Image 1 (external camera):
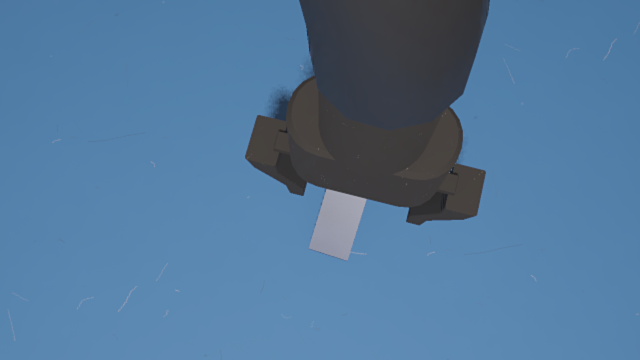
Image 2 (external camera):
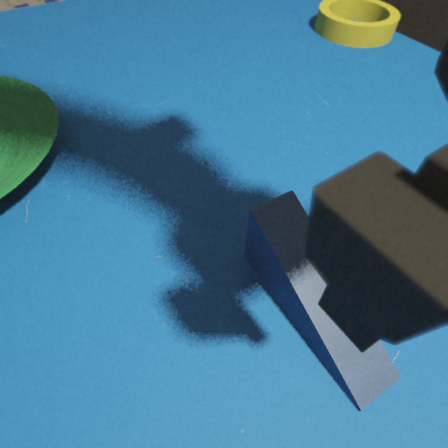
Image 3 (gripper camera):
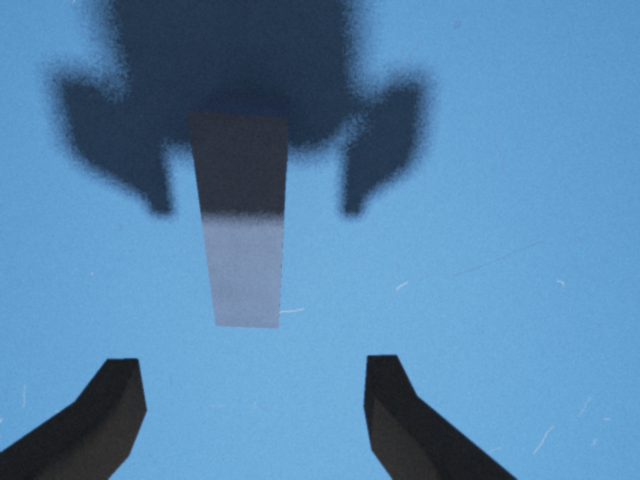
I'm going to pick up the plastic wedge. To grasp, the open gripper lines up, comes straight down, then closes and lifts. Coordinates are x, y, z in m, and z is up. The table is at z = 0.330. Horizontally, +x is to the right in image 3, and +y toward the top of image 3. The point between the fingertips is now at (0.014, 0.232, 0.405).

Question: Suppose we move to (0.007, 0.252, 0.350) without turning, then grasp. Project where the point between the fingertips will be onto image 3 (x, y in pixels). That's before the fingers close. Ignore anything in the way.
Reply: (243, 243)

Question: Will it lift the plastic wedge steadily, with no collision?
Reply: Yes

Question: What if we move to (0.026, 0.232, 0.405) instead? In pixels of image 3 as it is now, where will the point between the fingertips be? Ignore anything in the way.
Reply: (294, 382)

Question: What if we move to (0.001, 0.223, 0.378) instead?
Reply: (225, 354)

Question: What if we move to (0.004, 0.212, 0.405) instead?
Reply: (224, 435)

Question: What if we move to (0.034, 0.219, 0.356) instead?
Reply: (317, 323)
